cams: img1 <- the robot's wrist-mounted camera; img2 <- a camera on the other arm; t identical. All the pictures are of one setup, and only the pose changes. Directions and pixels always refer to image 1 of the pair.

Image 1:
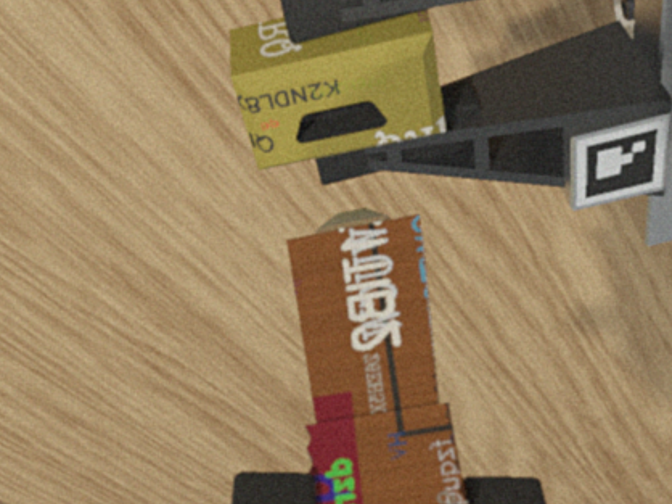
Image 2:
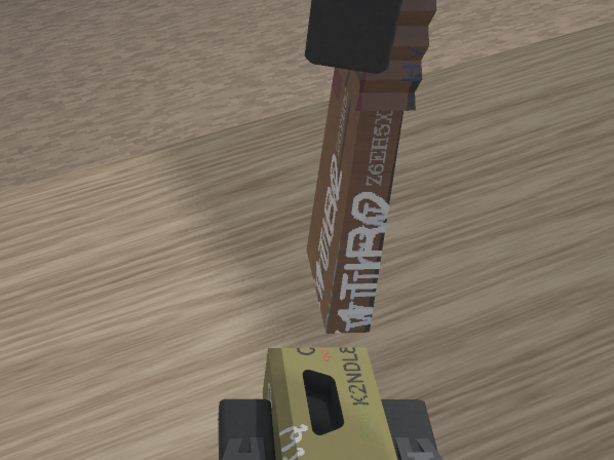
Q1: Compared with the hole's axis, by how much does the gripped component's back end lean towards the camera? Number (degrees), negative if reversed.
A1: -2
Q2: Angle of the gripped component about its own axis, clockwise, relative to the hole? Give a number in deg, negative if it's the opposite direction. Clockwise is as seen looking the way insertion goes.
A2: 0

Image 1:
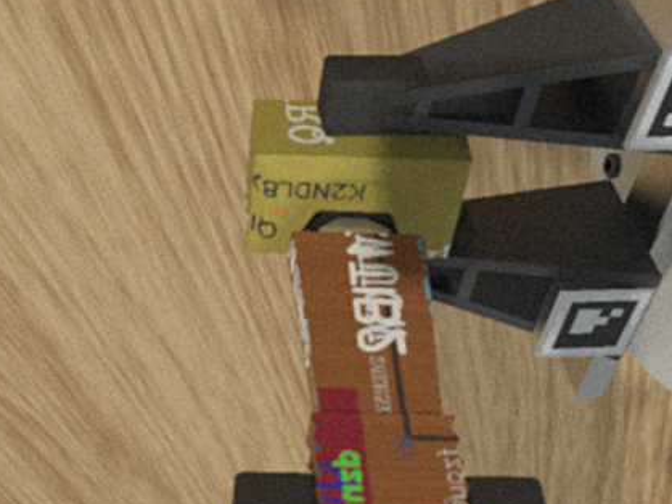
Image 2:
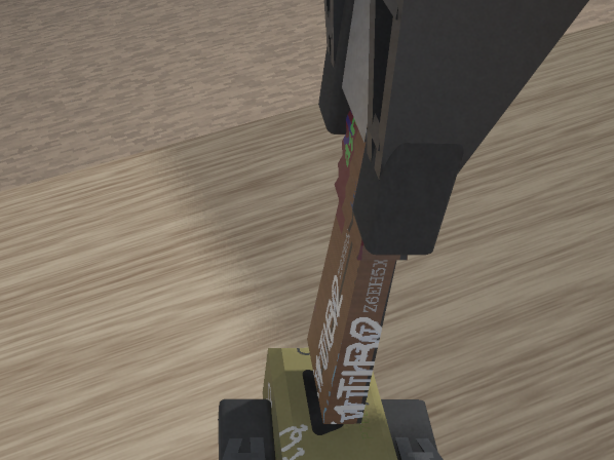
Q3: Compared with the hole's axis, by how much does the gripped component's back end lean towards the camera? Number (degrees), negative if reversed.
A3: 0
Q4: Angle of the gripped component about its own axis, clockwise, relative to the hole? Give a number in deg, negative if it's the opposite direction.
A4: 0
